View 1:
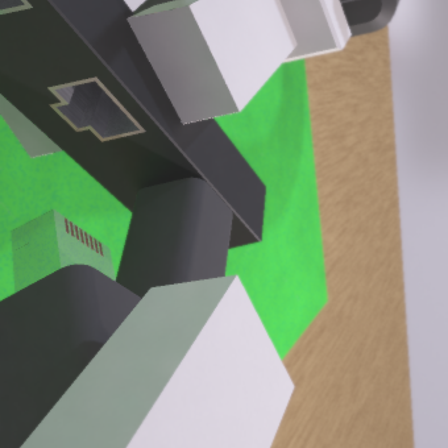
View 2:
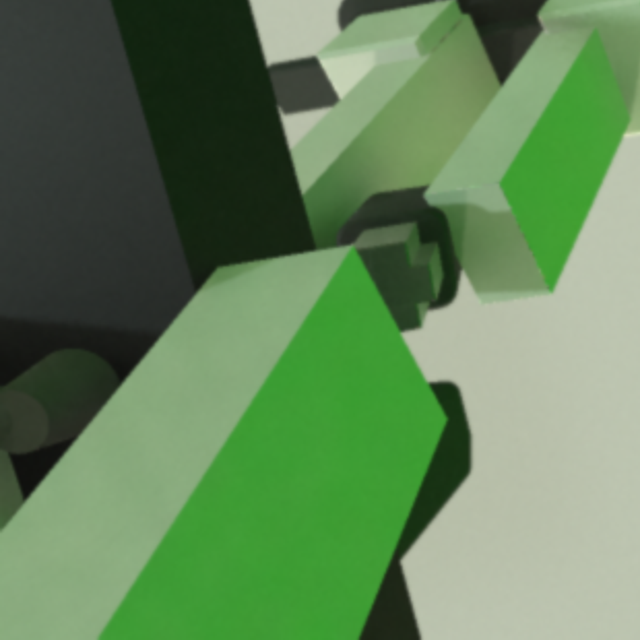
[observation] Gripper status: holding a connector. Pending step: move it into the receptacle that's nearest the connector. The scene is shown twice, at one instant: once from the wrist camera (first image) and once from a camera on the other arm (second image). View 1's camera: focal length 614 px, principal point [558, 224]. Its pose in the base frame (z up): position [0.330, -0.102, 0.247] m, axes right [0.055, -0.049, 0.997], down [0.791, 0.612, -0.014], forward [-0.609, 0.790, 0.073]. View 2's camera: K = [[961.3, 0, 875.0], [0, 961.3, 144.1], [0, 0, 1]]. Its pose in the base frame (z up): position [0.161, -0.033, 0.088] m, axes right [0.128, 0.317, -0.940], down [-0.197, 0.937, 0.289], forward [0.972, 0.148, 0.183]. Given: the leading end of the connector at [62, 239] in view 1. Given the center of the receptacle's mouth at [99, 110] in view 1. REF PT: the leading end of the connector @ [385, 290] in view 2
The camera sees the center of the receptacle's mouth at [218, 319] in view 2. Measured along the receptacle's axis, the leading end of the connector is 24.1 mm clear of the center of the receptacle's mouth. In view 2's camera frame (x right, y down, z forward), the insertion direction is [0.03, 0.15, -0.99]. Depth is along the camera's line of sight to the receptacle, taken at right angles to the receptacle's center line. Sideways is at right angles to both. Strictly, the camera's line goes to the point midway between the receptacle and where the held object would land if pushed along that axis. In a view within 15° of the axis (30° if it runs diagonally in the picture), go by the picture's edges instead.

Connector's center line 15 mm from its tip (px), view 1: [71, 305]
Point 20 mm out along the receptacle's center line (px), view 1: [71, 194]
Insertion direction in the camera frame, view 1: [-0.22, -0.78, 0.59]
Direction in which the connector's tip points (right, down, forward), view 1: [-0.53, -0.65, 0.55]
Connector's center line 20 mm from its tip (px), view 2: [401, 258]
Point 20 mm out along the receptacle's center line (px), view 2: [325, 265]
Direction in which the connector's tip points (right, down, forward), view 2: [0.36, 0.09, -0.93]
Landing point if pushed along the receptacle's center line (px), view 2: [272, 361]
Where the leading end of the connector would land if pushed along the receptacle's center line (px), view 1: [96, 136]
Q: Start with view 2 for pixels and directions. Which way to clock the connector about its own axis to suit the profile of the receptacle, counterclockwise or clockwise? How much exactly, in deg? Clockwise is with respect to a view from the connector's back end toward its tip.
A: 4 deg clockwise
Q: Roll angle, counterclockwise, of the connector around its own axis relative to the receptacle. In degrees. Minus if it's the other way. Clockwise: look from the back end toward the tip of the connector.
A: 4
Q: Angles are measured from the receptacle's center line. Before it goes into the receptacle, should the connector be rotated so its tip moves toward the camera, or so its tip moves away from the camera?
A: It should be rotated so its tip moves away from the camera.
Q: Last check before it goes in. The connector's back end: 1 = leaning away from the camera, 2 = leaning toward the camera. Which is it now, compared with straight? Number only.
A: 1
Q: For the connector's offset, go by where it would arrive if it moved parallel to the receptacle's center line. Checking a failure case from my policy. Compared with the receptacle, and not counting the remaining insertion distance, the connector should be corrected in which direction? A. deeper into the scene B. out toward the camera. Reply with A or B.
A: A
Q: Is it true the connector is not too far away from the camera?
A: Yes
